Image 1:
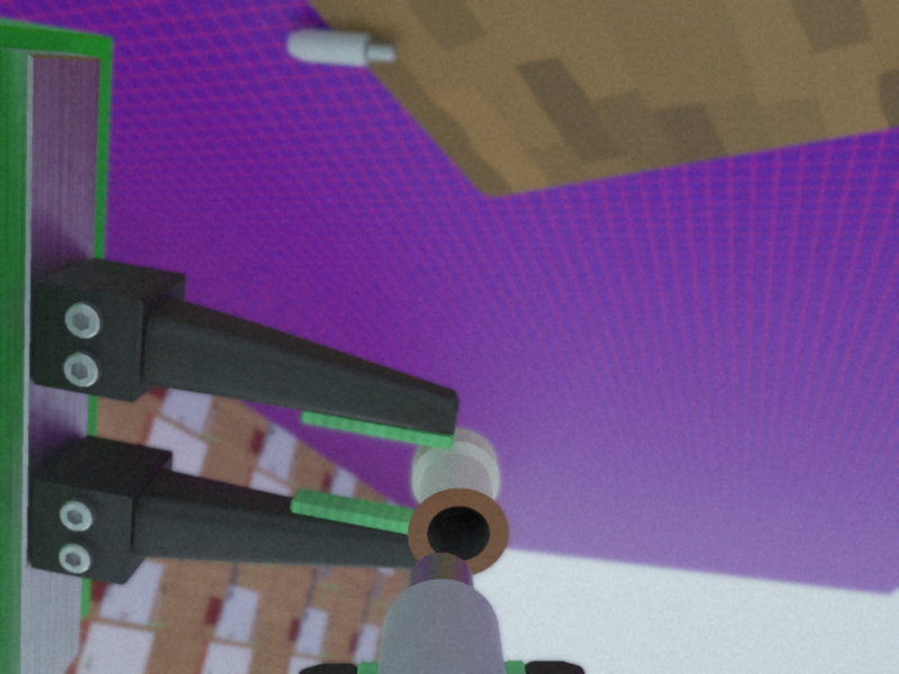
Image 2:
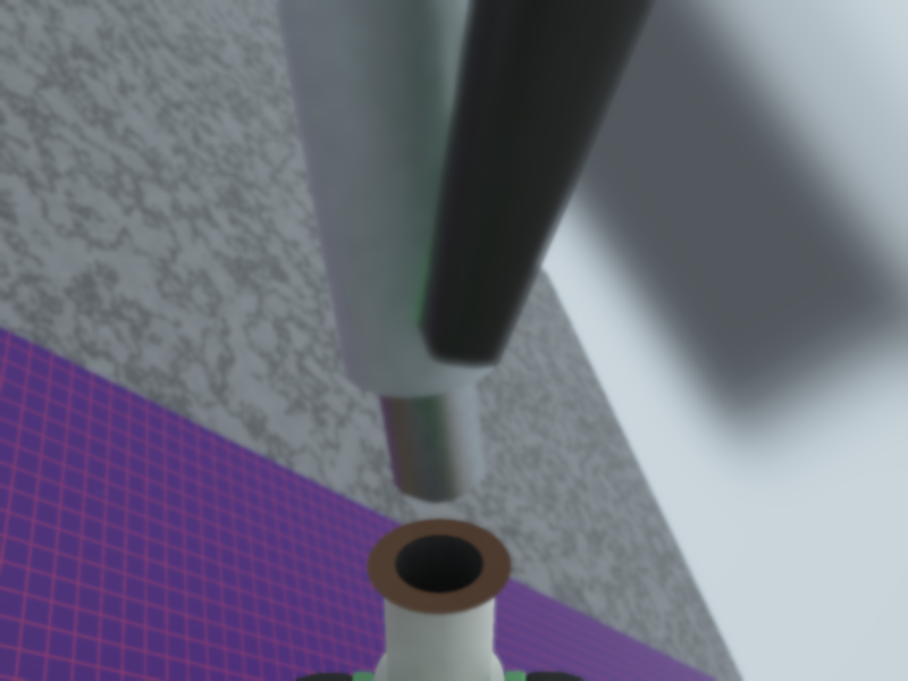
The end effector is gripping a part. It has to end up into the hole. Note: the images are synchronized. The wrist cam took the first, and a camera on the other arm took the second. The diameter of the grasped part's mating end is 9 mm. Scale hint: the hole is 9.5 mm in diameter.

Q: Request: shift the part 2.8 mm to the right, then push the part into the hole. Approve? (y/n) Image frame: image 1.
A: No. Swing the part's rear end 7° away from the viewer, pivoting on its leading end. Then make that move, and slide it straight in.
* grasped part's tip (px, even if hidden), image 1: (440, 578)
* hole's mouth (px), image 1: (458, 533)
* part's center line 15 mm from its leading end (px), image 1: (441, 638)
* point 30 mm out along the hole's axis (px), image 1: (465, 669)
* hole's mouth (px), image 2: (439, 562)
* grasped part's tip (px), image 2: (440, 483)
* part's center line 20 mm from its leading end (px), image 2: (414, 296)
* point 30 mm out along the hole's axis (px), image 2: (439, 302)
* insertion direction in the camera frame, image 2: [-0.01, 0.91, 0.42]
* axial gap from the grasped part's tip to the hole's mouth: 12.1 mm
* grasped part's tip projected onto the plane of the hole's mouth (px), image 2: (440, 580)
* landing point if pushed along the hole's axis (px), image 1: (440, 531)
